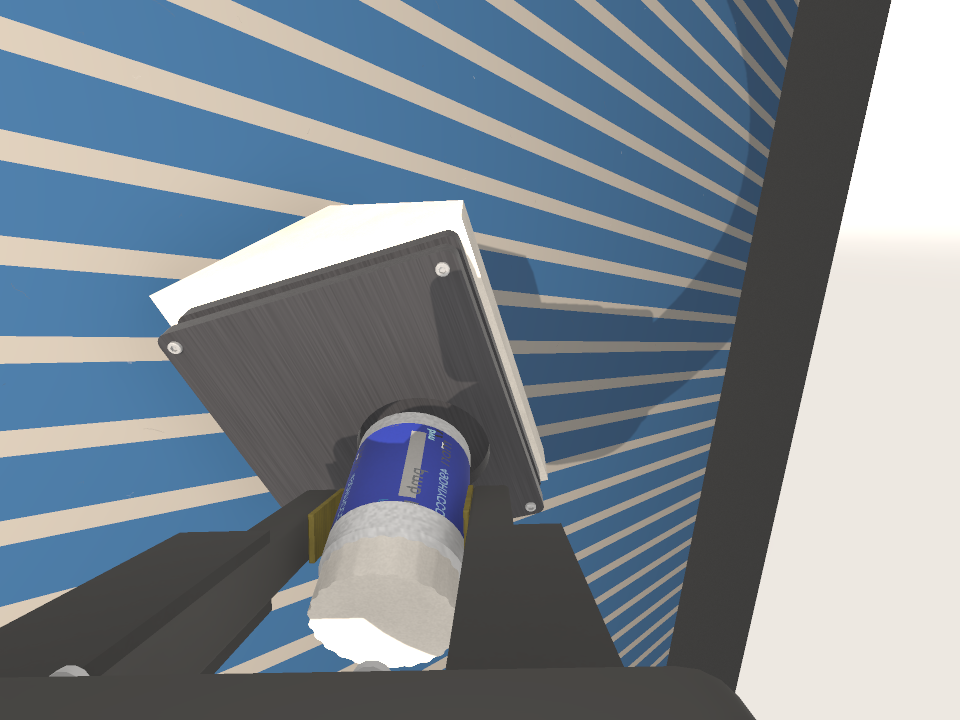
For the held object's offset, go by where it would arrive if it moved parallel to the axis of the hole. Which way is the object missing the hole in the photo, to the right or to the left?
It's missing it to the left.
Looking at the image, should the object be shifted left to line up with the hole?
No
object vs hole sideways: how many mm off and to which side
3 mm, left
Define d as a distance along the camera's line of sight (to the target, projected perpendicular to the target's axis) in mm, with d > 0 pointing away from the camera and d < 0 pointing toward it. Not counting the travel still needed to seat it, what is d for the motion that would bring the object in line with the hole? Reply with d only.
1
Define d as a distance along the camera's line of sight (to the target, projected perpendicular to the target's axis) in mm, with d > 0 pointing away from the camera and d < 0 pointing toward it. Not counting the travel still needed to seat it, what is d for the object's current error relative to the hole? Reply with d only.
-1
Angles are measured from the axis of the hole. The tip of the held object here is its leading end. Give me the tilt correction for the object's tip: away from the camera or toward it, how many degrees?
Toward the camera, 3°
